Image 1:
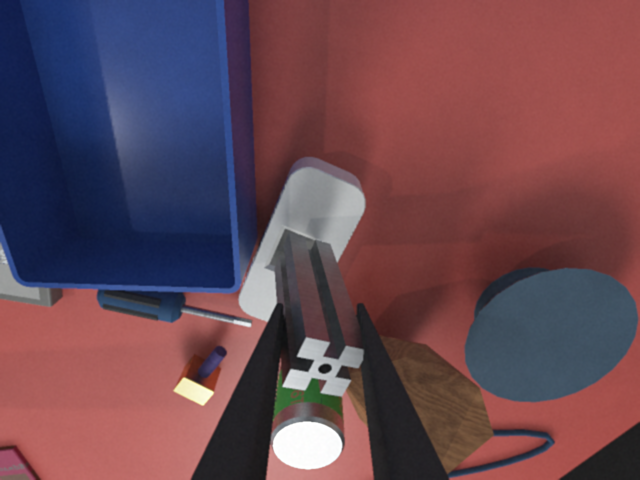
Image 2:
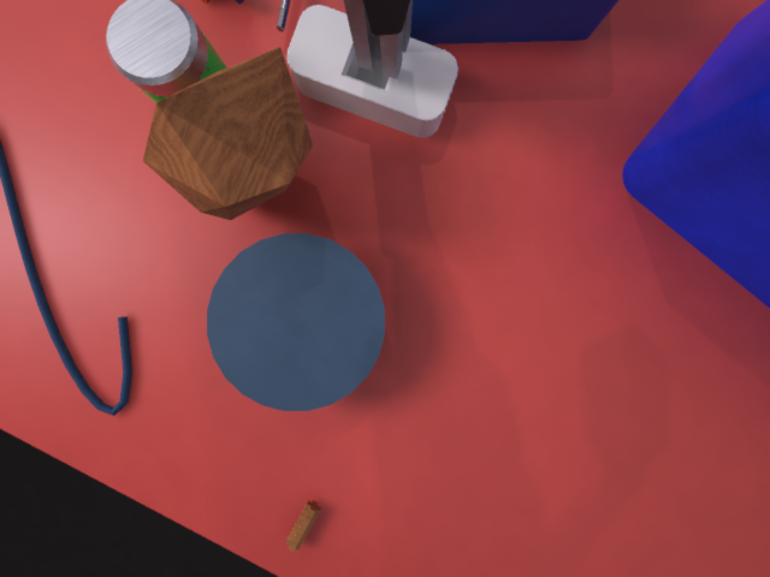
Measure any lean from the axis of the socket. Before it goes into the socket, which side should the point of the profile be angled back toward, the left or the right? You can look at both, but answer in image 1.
It should be angled back toward the right.

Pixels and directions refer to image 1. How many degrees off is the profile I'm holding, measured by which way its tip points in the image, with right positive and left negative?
-9°

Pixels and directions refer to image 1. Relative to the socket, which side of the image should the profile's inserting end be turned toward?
Right

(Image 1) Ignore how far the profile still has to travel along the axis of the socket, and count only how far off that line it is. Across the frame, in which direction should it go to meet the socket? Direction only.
left

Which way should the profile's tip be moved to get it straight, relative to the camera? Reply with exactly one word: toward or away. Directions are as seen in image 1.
away

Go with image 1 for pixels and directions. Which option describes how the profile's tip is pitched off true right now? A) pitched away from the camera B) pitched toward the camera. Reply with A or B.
B

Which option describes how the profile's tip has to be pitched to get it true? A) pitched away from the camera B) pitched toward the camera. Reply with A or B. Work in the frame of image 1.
A

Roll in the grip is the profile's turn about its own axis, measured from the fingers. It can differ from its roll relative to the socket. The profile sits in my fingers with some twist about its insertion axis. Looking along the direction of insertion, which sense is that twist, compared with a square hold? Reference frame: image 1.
Clockwise

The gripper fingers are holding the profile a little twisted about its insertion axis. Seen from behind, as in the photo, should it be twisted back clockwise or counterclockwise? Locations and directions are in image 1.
Counterclockwise

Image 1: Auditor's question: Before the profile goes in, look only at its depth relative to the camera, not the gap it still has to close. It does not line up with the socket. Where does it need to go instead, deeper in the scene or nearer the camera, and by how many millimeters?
Deeper in the scene, 6 mm

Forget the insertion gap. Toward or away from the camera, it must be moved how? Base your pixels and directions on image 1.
Away from the camera
